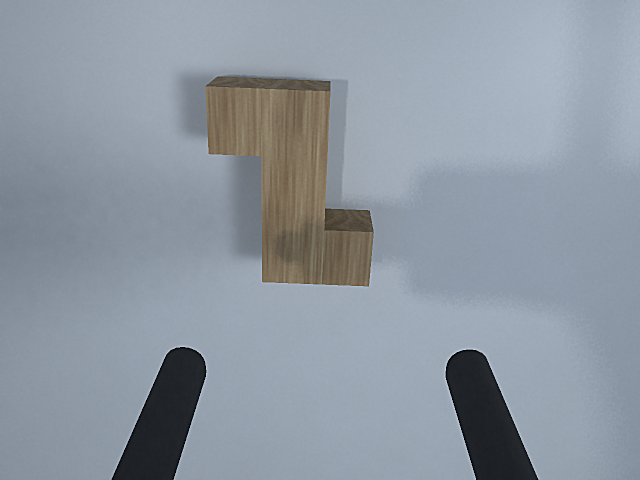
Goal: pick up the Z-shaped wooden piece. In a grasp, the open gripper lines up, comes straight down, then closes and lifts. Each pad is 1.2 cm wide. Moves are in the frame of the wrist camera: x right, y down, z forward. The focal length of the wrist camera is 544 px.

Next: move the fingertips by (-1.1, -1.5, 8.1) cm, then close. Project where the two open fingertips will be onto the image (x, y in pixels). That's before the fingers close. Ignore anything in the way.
(221, 281) and (371, 282)

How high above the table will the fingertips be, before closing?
1.5 cm

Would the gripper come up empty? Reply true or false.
true
